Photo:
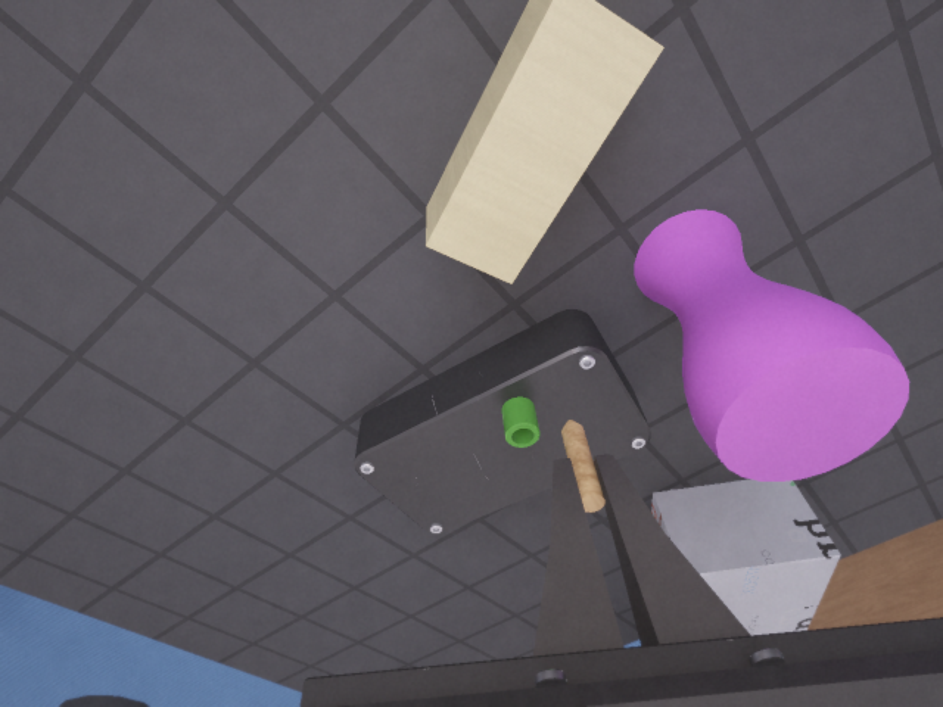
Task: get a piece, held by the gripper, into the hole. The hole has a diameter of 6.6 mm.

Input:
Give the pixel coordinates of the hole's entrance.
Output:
(522, 436)
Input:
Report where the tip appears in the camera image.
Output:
(570, 422)
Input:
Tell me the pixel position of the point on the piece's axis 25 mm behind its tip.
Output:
(588, 490)
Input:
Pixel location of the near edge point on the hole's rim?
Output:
(520, 428)
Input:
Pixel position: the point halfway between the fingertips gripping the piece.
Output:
(582, 461)
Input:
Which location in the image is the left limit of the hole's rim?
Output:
(511, 438)
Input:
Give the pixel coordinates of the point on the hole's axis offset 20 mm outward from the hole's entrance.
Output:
(532, 492)
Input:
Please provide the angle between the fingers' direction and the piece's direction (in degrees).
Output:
5°
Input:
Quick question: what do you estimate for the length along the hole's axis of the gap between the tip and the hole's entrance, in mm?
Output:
4 mm
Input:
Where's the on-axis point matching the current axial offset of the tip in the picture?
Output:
(524, 445)
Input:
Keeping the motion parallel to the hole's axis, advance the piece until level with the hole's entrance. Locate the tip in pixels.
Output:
(567, 413)
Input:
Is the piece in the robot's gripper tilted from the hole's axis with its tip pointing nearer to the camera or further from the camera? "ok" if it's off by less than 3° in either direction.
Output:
Further
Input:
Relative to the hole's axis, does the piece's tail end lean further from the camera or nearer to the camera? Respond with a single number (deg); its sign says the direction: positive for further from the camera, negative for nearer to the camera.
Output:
-5
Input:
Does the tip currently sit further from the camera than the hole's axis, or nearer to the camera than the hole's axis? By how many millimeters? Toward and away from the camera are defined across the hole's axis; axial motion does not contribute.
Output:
Nearer, 5 mm
